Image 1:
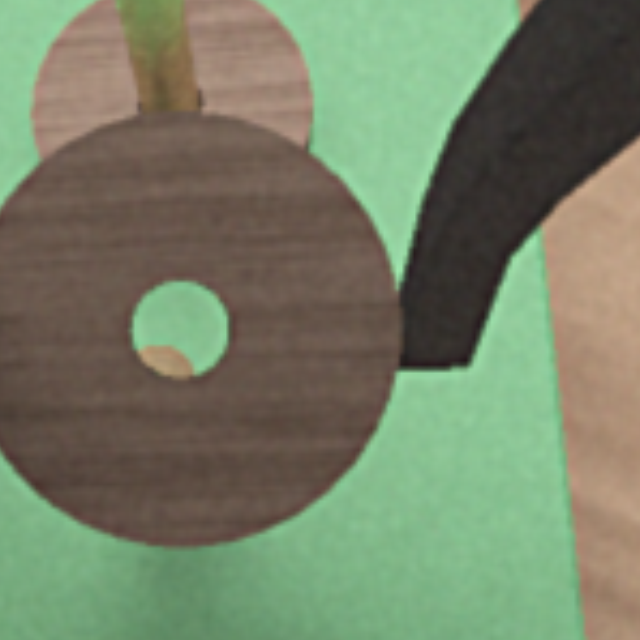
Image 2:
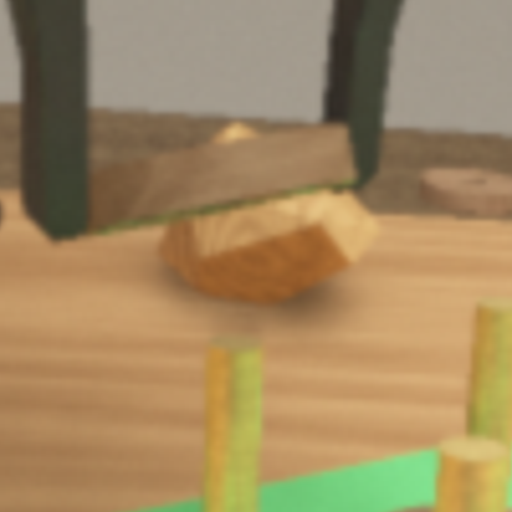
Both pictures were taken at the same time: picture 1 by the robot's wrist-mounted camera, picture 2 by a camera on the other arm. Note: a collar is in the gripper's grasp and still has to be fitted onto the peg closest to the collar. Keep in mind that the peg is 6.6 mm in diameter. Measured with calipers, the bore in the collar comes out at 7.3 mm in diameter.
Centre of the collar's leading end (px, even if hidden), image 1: x=180, y=329
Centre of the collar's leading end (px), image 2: x=215, y=210
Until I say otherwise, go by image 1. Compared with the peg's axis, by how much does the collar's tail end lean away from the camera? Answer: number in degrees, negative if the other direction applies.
-18.0
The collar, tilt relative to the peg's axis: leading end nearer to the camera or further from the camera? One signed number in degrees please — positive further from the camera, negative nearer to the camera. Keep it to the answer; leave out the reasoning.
18.0
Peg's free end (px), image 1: x=157, y=381
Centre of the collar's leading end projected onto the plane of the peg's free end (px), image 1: x=194, y=379
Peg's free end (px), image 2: x=235, y=342
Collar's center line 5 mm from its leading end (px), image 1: x=181, y=330
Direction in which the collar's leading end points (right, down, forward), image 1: [0.01, -0.05, 1.00]
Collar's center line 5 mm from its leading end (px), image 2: x=206, y=165
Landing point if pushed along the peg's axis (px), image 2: x=211, y=346
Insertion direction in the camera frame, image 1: [0.10, 0.25, 0.96]
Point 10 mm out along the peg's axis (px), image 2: x=237, y=256
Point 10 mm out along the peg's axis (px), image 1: x=146, y=350
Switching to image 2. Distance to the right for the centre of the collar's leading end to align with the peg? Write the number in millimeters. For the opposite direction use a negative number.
3
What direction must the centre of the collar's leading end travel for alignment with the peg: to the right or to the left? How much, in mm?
3 mm right
